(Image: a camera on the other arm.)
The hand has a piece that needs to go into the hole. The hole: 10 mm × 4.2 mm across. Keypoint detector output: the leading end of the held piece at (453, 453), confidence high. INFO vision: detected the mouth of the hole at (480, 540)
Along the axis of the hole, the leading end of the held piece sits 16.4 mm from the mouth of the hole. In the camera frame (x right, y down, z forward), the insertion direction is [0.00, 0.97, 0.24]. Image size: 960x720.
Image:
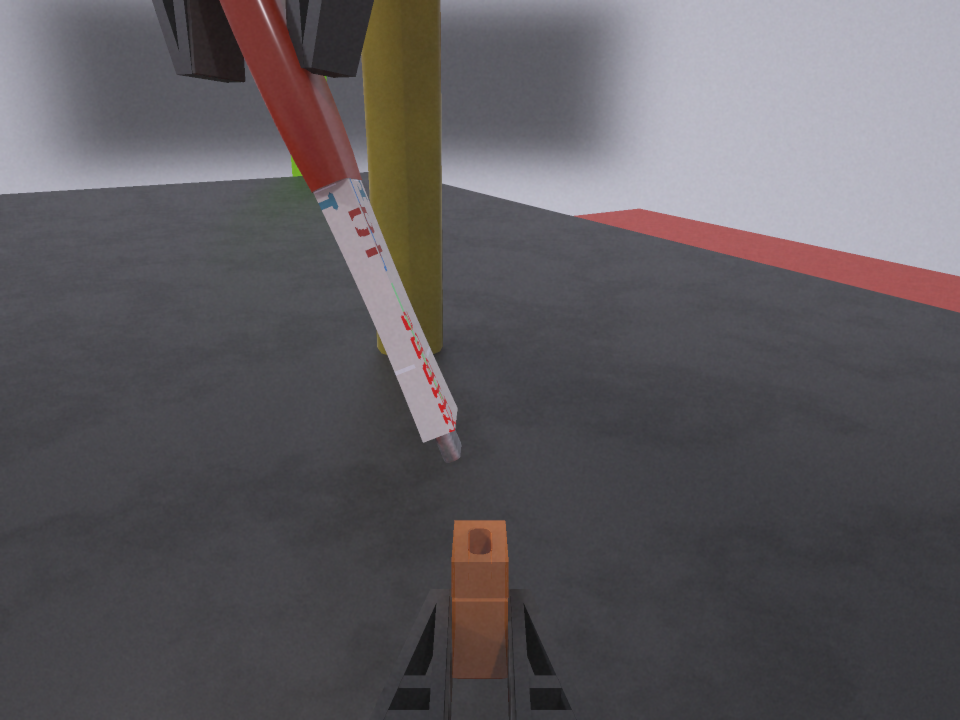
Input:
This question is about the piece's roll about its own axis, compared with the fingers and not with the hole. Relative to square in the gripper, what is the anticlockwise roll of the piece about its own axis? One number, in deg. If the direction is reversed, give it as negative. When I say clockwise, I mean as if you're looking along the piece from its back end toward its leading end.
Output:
28

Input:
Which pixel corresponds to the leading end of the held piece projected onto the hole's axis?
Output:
(480, 456)

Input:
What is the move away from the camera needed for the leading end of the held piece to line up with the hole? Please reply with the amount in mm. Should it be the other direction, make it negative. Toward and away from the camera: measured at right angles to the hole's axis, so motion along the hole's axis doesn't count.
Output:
-2

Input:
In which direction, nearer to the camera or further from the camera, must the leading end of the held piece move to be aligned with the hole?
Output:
nearer

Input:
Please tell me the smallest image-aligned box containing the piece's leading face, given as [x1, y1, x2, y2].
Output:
[445, 444, 461, 463]

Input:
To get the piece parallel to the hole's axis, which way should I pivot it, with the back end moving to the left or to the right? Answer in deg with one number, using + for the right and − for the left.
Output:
22

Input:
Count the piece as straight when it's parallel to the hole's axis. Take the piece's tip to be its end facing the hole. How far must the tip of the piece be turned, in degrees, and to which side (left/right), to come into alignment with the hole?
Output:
22 degrees, left

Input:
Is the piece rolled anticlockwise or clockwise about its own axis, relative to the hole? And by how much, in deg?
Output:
0 degrees

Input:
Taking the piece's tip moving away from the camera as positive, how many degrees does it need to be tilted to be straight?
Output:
2°

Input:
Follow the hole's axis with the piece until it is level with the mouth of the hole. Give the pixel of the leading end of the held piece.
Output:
(454, 536)
